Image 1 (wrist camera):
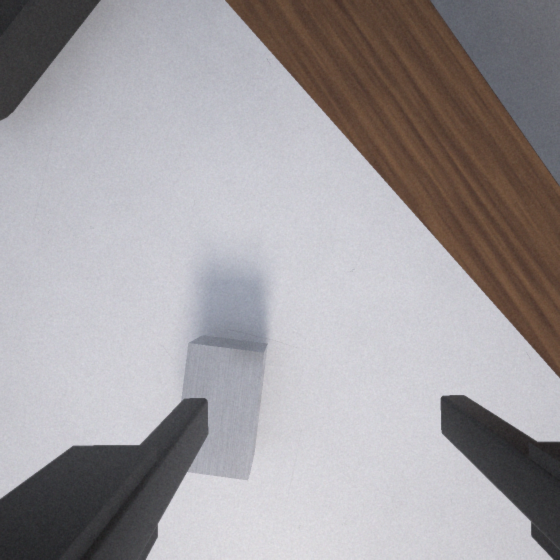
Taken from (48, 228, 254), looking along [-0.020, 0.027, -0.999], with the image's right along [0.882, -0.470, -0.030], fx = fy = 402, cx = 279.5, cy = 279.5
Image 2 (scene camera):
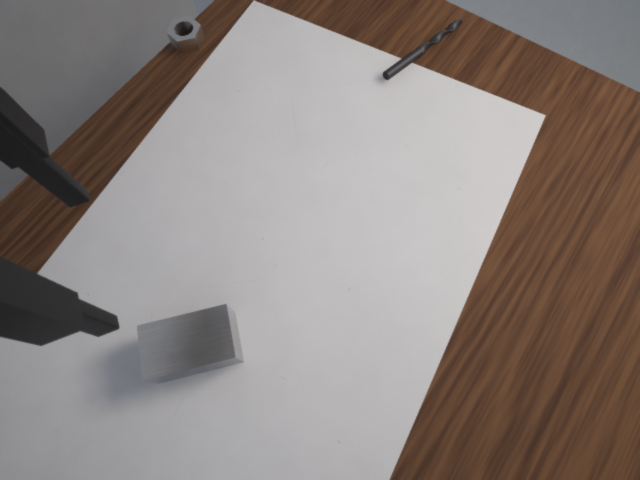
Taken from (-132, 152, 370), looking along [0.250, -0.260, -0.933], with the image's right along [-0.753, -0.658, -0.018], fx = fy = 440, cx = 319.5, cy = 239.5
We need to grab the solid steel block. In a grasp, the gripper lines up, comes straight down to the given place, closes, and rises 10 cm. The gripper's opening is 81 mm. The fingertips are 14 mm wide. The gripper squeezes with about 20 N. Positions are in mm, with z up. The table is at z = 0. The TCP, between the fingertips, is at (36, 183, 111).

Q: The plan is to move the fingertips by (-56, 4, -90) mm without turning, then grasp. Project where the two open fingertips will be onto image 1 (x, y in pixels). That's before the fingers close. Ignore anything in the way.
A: (153, 405) and (292, 403)

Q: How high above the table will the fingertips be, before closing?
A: 21 mm

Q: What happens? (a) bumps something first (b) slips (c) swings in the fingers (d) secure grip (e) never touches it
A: d
